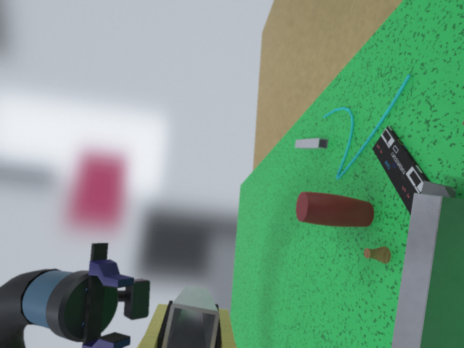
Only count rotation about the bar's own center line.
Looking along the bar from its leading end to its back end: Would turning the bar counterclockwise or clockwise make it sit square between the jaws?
Clockwise
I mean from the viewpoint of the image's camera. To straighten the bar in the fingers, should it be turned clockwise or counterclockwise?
Counterclockwise
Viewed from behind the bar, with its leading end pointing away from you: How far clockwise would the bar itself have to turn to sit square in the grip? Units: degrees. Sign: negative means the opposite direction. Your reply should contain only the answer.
-5
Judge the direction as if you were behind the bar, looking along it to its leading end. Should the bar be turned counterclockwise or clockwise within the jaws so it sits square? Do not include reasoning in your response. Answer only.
Counterclockwise
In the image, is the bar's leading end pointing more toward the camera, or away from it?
Away
